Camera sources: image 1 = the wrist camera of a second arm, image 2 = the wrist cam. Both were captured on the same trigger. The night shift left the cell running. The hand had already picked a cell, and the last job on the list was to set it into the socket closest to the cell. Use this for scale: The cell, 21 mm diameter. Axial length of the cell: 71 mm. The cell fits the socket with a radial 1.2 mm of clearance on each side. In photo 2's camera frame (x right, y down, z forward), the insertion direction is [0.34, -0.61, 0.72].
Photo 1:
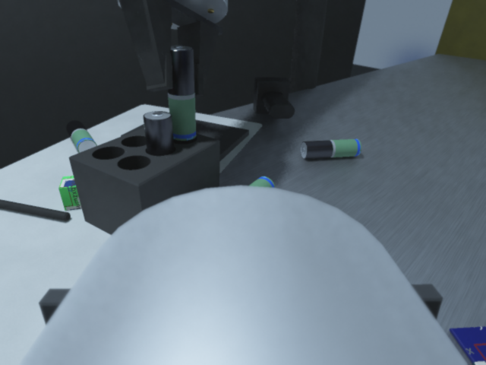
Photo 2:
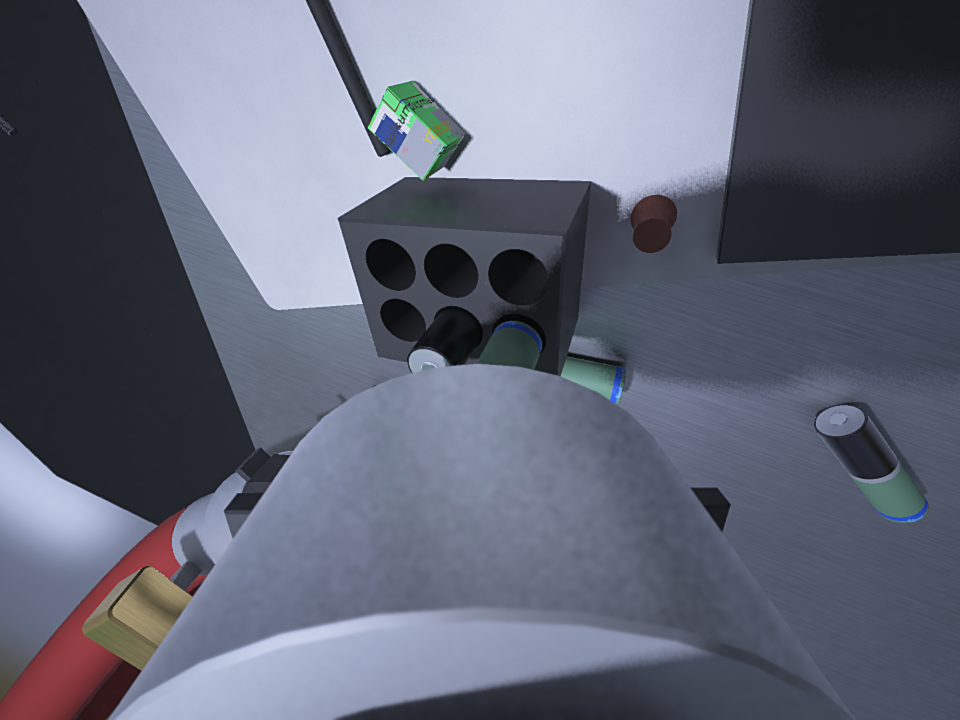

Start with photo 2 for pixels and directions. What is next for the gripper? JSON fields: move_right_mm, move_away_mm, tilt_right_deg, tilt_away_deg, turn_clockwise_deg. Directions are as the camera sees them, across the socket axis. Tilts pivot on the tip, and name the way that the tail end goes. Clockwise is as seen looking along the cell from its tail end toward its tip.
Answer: {"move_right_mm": -0.3, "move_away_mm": -0.3, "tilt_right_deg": 0, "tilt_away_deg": 0, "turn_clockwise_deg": 0}
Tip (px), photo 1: (183, 136)
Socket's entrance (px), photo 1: (183, 138)
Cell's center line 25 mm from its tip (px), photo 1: (182, 107)
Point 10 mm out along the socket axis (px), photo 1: (182, 127)
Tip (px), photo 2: (517, 341)
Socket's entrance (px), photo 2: (518, 337)
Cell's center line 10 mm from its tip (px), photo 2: (510, 356)
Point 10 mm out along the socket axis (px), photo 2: (511, 351)
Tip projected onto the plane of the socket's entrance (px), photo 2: (518, 338)
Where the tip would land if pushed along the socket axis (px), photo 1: (183, 138)
